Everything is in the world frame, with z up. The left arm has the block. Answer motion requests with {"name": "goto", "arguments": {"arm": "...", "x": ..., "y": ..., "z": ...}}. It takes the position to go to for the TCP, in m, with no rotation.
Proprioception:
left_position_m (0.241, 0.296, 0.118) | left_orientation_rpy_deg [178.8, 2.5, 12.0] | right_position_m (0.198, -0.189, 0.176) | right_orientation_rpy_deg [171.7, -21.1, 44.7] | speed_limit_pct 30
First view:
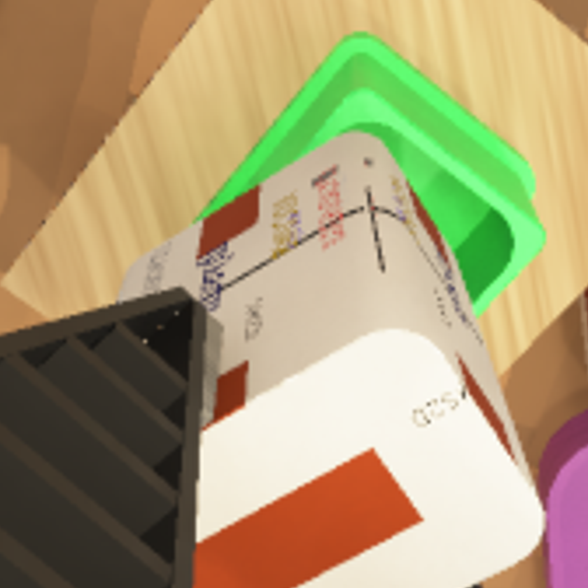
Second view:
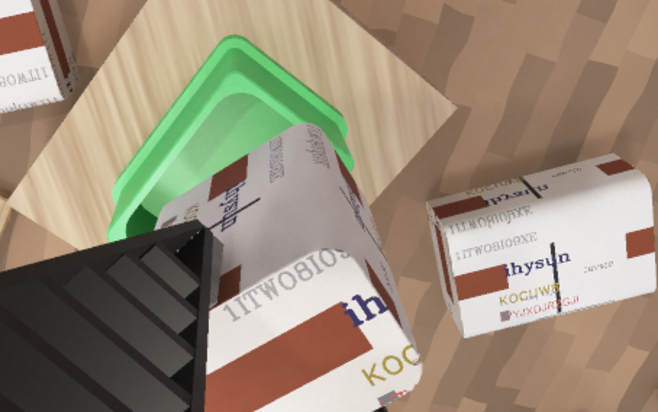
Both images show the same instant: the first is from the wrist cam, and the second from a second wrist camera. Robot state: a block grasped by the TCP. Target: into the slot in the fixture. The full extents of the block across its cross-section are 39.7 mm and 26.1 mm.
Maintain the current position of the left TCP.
{"name": "goto", "arguments": {"arm": "left", "x": 0.241, "y": 0.296, "z": 0.118}}
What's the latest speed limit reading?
30%
